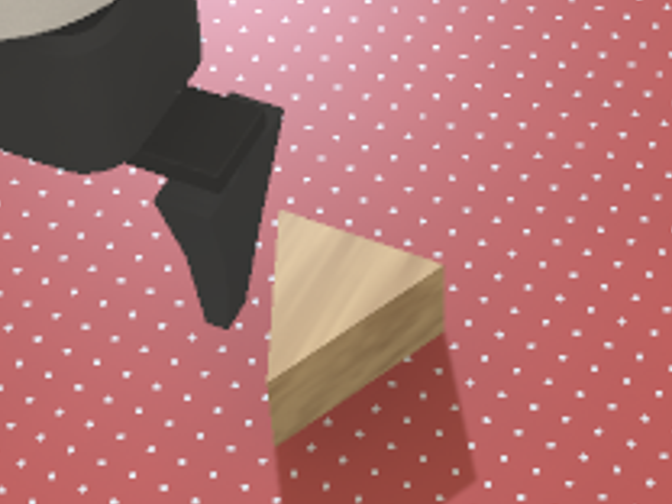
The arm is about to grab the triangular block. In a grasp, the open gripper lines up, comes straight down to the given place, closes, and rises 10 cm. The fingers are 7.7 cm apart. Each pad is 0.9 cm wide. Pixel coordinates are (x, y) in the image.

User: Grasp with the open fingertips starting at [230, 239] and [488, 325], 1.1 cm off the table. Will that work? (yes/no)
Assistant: yes
